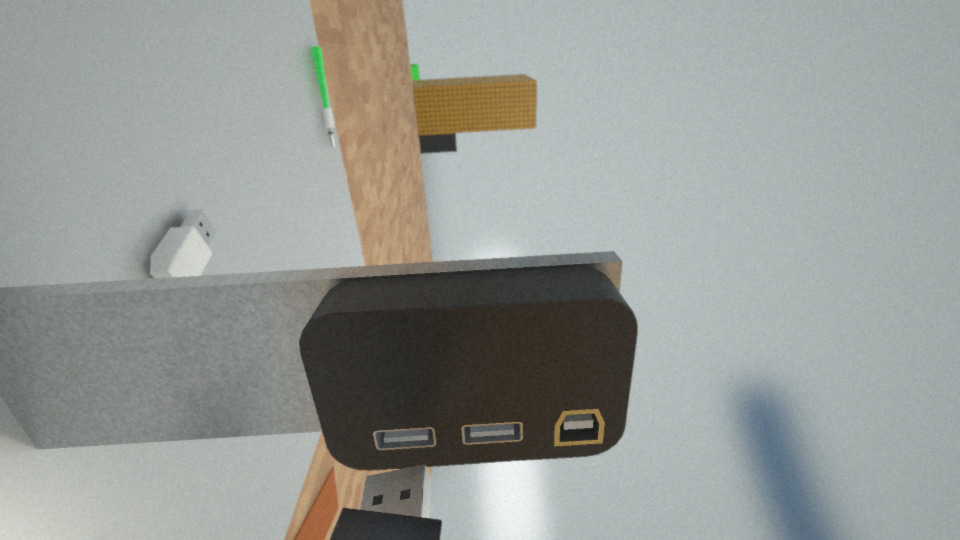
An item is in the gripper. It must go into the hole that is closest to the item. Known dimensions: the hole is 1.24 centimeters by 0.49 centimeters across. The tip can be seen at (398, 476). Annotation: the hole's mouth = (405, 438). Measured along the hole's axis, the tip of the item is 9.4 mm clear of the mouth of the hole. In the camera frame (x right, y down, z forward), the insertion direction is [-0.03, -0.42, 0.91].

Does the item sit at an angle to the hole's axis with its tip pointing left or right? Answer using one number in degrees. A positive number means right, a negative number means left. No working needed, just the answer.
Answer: -2.0
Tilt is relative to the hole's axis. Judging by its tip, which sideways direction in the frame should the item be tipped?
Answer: Right
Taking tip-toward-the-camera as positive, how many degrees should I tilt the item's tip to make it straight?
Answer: -3.9 degrees
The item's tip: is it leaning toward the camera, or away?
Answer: toward
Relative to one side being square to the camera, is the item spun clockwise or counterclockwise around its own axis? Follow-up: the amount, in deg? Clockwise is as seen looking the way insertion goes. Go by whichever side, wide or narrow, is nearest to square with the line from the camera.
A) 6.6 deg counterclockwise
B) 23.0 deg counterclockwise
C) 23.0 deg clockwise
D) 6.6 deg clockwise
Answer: B
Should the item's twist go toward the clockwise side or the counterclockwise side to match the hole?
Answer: clockwise
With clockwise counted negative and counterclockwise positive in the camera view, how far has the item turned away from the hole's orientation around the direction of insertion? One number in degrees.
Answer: +10.6°
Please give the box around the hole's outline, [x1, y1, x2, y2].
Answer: [374, 428, 434, 448]
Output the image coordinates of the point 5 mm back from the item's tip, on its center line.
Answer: (395, 500)
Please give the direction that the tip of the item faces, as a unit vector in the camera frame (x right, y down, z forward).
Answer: [-0.06, -0.49, 0.87]
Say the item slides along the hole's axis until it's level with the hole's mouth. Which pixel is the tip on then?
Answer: (405, 438)
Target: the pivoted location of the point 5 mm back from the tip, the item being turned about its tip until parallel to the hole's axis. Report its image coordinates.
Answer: (395, 499)
